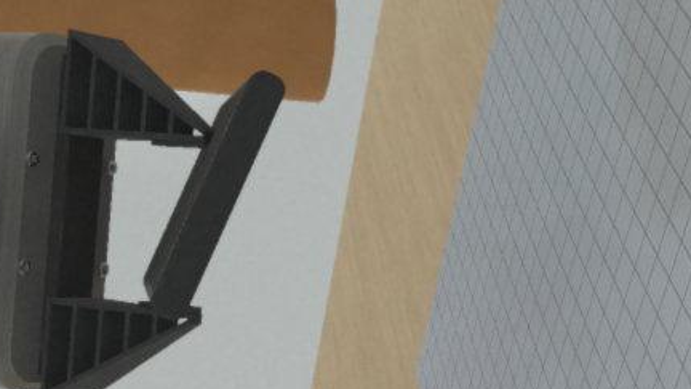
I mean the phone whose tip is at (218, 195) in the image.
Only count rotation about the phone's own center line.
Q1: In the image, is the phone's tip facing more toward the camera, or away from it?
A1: toward
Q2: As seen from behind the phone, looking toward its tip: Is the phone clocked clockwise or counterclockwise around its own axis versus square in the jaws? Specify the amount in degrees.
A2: 20° counterclockwise
